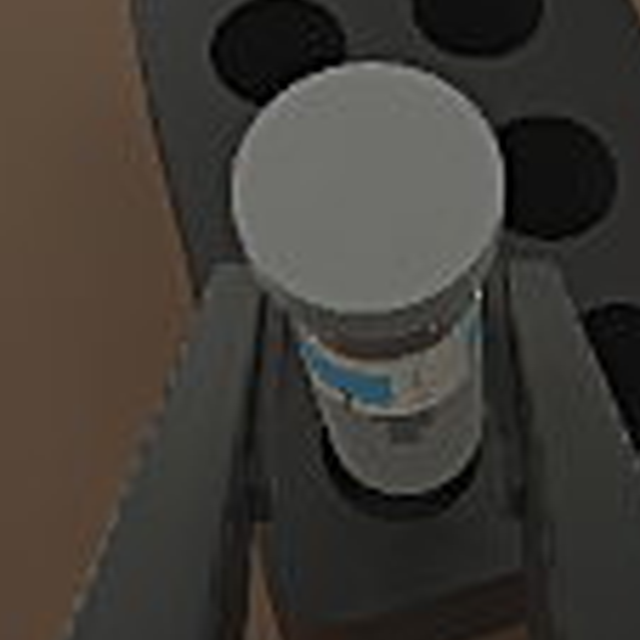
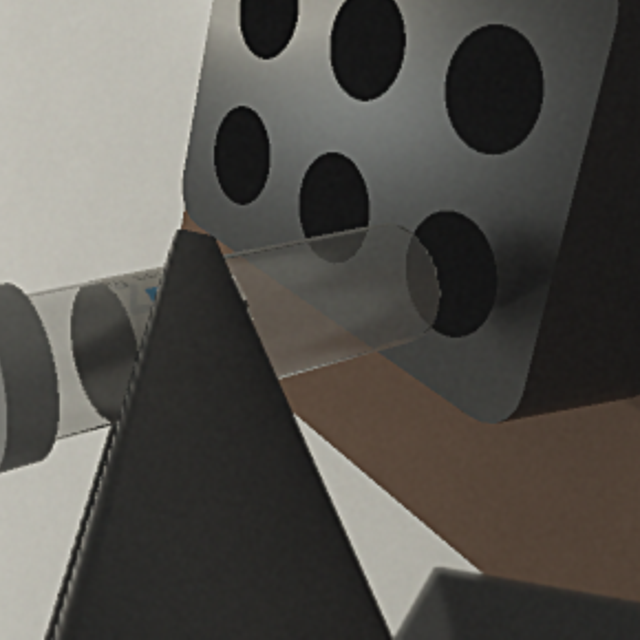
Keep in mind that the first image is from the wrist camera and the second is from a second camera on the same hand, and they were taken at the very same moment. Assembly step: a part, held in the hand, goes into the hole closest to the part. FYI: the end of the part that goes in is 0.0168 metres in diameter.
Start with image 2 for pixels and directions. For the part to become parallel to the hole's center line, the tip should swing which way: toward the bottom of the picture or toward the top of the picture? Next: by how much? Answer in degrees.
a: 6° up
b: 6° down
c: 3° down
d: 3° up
b
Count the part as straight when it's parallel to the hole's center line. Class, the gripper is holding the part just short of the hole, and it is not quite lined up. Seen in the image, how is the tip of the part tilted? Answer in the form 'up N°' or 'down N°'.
up 6°
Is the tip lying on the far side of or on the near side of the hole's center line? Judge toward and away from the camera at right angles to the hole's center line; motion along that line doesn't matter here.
near side
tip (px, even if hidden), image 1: (406, 418)
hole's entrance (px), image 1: (401, 441)
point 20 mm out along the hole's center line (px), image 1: (408, 378)
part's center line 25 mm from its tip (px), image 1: (394, 347)
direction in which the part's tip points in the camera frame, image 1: [0.03, 0.51, 0.86]
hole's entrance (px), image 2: (449, 273)
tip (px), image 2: (400, 281)
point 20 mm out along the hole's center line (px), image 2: (344, 282)
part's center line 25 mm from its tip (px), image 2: (258, 314)
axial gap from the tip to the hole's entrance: 10.3 mm
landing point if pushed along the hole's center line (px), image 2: (453, 276)
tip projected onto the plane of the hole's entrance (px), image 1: (402, 449)
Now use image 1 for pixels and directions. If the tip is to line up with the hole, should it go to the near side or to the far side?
far side
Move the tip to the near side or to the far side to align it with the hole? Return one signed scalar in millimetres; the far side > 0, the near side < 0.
+0.8
